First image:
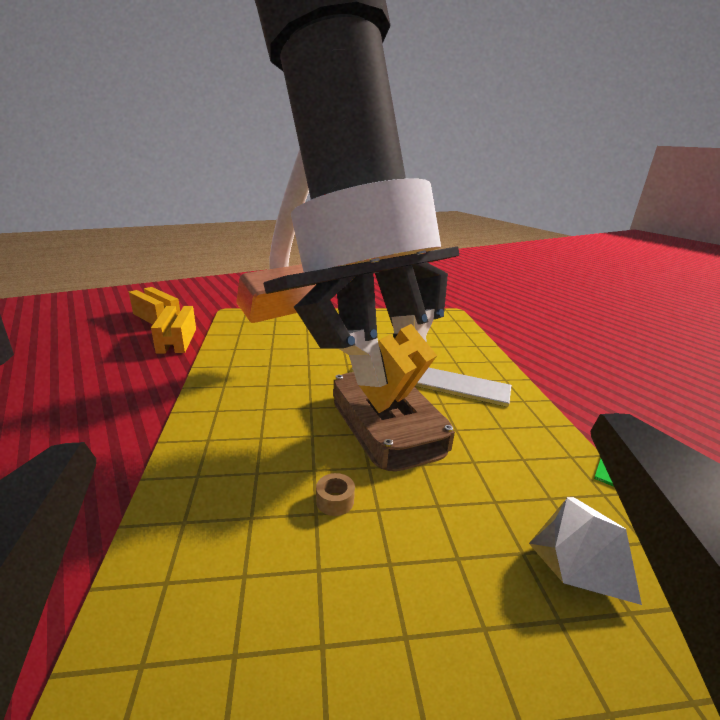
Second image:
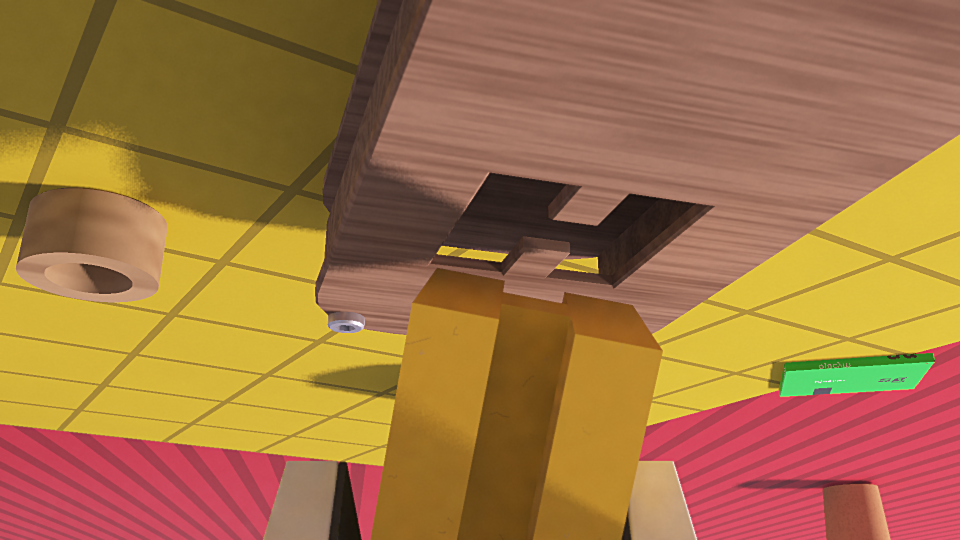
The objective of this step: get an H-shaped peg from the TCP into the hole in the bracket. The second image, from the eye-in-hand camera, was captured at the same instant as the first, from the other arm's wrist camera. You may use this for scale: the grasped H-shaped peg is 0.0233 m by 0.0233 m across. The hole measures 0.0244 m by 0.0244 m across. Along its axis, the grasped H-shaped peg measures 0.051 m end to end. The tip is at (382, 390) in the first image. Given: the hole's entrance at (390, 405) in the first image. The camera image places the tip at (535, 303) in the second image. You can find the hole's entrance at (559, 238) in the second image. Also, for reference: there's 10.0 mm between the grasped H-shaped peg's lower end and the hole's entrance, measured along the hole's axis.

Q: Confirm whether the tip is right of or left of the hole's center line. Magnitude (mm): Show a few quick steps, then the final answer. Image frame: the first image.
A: Tip at (382, 390), hole at (390, 405)
Gap along the axis ≈ 10.0 mm
Pushed straight in, it lands at (381, 403)
Its miss has a component of 9.8 px left
Scale that way ≈ 1.56 px/mm
Offset = 9.8 / 1.56 = 6.3 mm
So: Left, 6.3 mm
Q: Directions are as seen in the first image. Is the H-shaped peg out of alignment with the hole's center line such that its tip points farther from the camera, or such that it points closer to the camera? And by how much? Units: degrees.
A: Farther, 30 deg
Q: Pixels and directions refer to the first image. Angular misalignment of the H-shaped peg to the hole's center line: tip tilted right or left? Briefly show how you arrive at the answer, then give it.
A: Tip at (382, 390)
50 mm back along its center line: (408, 348)
If it were straight, that would be at (388, 316)
The difference has a component of 21.8 px right
At about 1.8 px/mm, that's 21.8 / 1.8 = 12.1 mm
Its tail end leans asin(12.1 / 50) = 14° that way, so its tip points left
So: Left
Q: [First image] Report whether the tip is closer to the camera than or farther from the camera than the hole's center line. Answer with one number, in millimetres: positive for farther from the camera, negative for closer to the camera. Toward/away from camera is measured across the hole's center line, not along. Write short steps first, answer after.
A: The first image: tip at (382, 390), hole at (390, 405)
The second image: tip at (535, 303), hole at (559, 238)
Let g be the gap along the axis, d the offset away from the first image's camera, and s the offset to the right in the first image
s ≈ -6.3 mm
In the first image it looks 9.1 mm out along the axis: 0.84 g + 0.55 d + 0.01 s = 9.1
In the second image it looks 6.7 mm out along the axis: 0.91 g - 0.26 d + 0.33 s = 6.7
Solving: g = 10.0 mm, d = 1.3 mm
So: 1.3
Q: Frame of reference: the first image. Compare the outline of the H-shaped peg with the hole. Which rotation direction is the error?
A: Counterclockwise
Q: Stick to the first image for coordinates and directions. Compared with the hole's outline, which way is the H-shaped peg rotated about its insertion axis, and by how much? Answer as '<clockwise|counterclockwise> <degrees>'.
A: counterclockwise 17
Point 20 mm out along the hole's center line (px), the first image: (393, 378)
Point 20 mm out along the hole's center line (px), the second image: (566, 411)
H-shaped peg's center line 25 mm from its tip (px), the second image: (491, 527)
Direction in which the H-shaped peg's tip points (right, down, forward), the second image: [0.18, -0.97, -0.15]
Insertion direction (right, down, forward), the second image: [0.00, -0.92, 0.38]
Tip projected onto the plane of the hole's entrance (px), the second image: (533, 217)
